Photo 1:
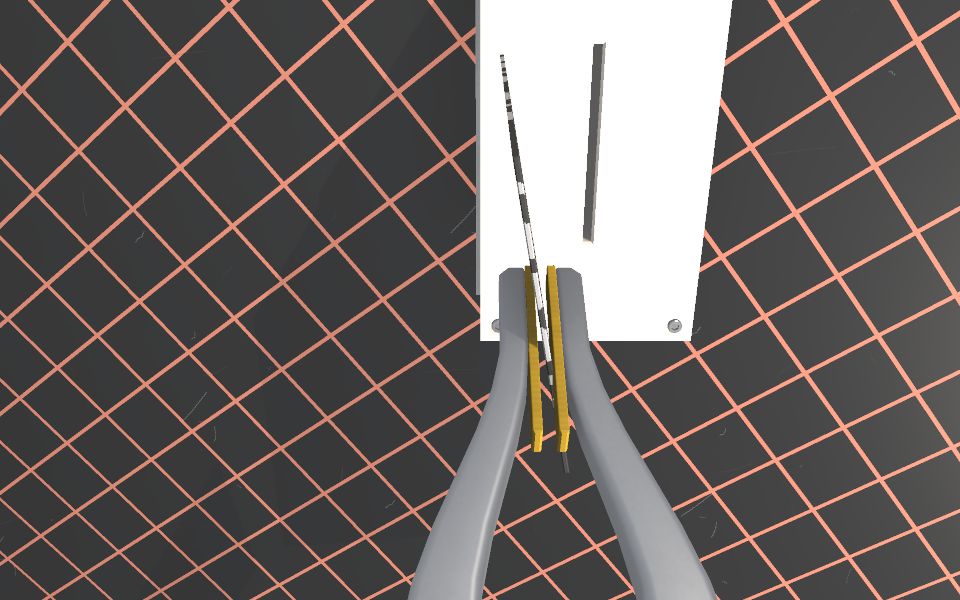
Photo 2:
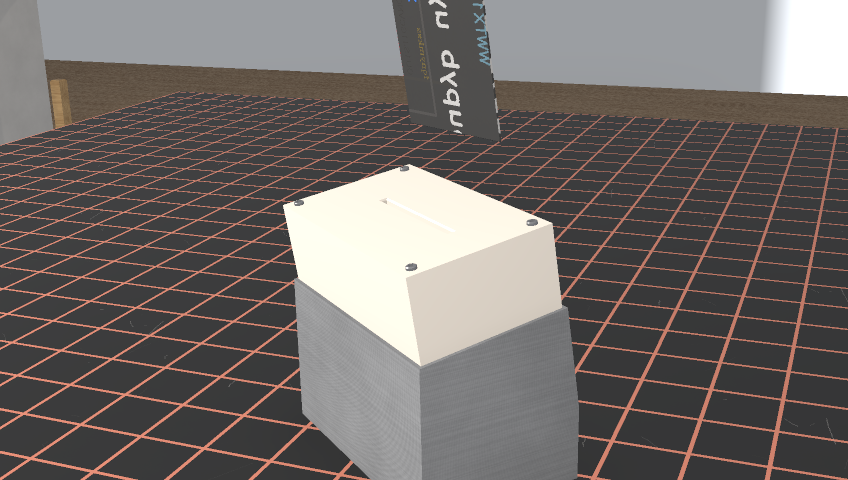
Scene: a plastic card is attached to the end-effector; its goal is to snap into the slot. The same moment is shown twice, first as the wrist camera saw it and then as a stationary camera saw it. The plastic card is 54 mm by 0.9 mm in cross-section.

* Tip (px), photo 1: (519, 167)
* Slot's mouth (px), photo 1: (592, 148)
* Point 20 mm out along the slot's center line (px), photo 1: (601, 170)
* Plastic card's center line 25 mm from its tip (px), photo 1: (524, 200)
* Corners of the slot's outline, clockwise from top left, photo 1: (593, 44), (603, 44), (591, 242), (582, 242)
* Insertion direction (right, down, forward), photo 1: [0.00, -0.44, 0.90]
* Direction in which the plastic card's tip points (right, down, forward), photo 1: [0.00, -0.42, 0.91]
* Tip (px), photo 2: (454, 131)
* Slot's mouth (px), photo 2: (415, 214)
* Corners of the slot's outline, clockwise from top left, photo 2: (381, 200), (386, 198), (453, 231), (448, 233)
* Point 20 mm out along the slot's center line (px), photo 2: (407, 168)
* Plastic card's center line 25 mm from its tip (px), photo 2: (445, 71)
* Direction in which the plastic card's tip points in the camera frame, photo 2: [0.14, 0.91, 0.39]
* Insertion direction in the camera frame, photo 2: [0.15, 0.92, 0.37]
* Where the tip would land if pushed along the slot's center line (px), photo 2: (464, 201)
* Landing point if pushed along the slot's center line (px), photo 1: (515, 134)
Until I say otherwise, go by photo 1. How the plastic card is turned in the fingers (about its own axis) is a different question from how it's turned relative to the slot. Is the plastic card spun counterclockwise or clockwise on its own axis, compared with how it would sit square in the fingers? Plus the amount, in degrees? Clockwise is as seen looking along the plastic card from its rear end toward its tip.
Counterclockwise, 9.9°
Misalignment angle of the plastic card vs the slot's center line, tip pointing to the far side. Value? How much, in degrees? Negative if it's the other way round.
0.9
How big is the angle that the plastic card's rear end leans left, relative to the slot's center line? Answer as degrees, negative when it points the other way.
-0.5
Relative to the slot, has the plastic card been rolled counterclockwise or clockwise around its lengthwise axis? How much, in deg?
Counterclockwise, 9.9°
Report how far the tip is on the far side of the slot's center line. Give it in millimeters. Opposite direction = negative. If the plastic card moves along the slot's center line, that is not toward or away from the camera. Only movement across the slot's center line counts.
-10
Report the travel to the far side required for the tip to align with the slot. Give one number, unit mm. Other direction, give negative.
10
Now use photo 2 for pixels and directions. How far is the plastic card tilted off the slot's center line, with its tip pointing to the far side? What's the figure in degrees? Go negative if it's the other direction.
0.9
